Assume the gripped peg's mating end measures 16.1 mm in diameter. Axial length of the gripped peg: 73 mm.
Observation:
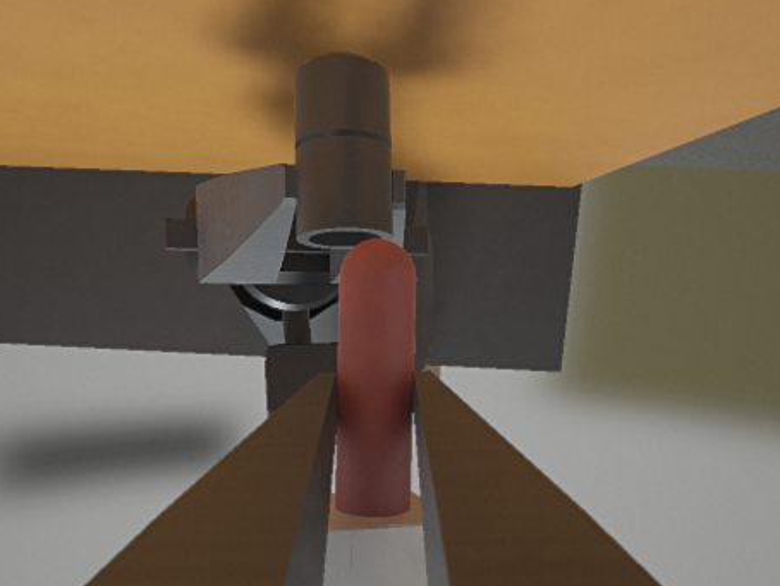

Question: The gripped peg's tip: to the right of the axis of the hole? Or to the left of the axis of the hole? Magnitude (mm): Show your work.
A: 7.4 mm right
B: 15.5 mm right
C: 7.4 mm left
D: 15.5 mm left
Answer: Tip at (378, 240), hole at (345, 239)
Gap along the axis ≈ 3.7 mm
Pushed straight in, it lands at (378, 222)
Its miss has a component of 33.3 px to the right
Scale that way ≈ 4.48 px/mm
Offset = 33.3 / 4.48 = 7.4 mm
=> A
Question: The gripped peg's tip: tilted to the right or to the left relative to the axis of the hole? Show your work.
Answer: Tip at (378, 240)
50 mm back along its center line: (373, 477)
If it were straight, that would be at (383, 477)
The difference has a component of 10.2 px to the left
At about 4.73 px/mm, that's 10.2 / 4.73 = 2.2 mm
Its rear end leans asin(2.2 / 50) = 3° that way, so its tip points to the right
=> Right
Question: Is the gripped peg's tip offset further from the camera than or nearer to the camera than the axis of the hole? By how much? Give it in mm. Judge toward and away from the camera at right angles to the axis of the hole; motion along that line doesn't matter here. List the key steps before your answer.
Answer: Tip at (378, 240), hole at (345, 239)
Gap along the axis ≈ 3.7 mm
Pushed straight in, it lands at (378, 222)
Its miss has a component of 16.2 px nearer to the camera
Scale that way ≈ 1.04 px/mm
Offset = 16.2 / 1.04 = 15.6 mm
=> 15.6 mm nearer
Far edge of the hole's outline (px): (346, 246)
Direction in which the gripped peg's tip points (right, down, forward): [0.02, -1.00, -0.02]
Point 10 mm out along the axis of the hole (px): (346, 281)
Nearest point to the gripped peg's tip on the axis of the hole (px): (345, 254)
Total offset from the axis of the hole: 17.3 mm
